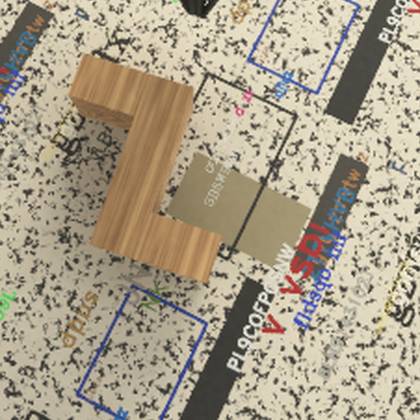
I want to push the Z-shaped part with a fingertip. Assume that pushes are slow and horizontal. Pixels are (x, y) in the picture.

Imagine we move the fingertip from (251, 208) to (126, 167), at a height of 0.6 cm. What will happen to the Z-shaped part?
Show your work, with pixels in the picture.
In the picture, it goes mostly left.
The center of mass is at (145, 170). Projected to the push's height, it's at (147, 174).
The push's line passes through the center of mass.
Pushing left, through the center of mass, slides it with almost no turn.
Answer: It slides along with almost no turn.
